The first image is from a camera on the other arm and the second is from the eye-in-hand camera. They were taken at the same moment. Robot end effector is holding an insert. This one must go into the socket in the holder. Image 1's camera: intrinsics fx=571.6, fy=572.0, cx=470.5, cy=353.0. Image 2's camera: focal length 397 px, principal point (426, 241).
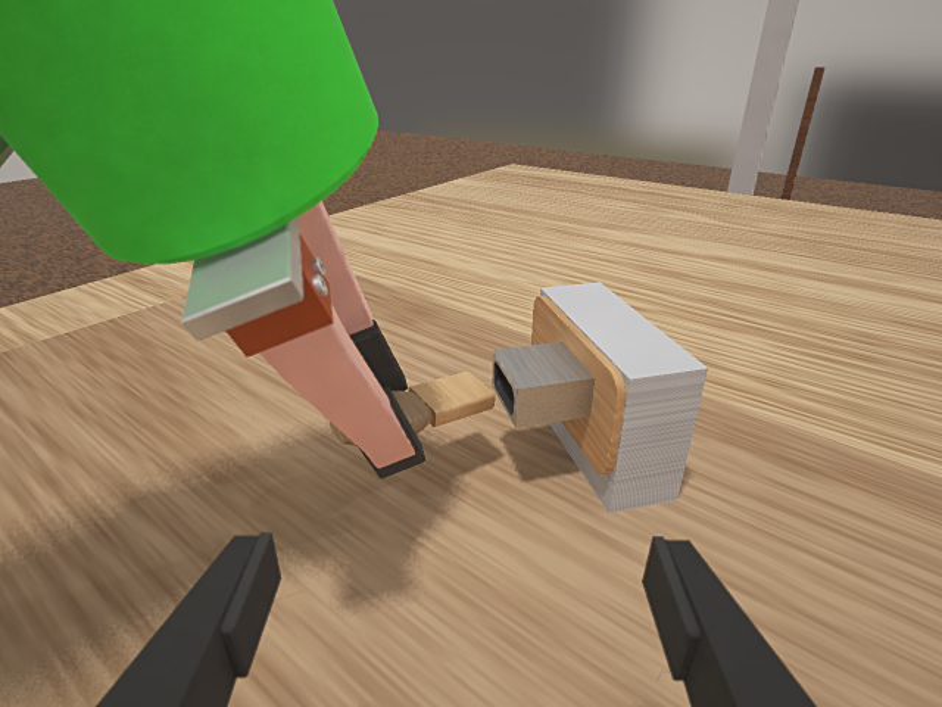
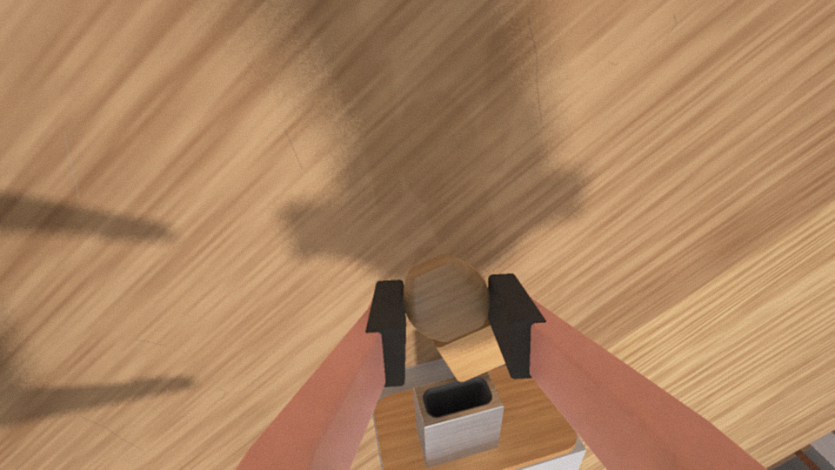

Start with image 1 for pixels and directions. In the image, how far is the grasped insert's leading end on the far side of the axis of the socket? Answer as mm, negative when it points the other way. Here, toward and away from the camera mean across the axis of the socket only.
14.5
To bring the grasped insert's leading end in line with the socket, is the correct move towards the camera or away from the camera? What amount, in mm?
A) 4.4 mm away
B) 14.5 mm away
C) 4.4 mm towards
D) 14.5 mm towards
D
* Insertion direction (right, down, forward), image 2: [0.03, 0.81, 0.59]
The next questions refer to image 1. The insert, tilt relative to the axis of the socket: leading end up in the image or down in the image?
Up
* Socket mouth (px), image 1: (503, 387)
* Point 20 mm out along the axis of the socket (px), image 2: (458, 365)
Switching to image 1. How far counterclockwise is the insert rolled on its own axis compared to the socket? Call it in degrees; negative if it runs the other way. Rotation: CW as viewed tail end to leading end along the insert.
-1
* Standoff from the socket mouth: 6.1 mm
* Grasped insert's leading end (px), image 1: (480, 389)
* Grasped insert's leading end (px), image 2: (480, 364)
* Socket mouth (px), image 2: (457, 396)
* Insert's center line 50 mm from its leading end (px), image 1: (374, 420)
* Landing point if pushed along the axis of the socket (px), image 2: (479, 373)
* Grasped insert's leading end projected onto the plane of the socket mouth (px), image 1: (494, 387)
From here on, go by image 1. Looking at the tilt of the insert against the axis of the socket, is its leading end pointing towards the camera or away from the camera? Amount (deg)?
Away, 18°
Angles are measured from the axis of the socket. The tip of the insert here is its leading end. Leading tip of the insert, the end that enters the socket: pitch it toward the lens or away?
Toward the lens
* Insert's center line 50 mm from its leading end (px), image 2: (443, 295)
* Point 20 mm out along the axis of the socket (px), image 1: (455, 394)
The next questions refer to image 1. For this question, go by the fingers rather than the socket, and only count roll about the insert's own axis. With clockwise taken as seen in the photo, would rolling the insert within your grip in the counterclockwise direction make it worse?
Yes
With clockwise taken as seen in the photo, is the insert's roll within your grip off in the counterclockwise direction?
Yes
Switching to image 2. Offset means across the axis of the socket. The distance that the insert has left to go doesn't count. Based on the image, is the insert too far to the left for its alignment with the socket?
No
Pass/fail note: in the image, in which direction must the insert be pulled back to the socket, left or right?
Left
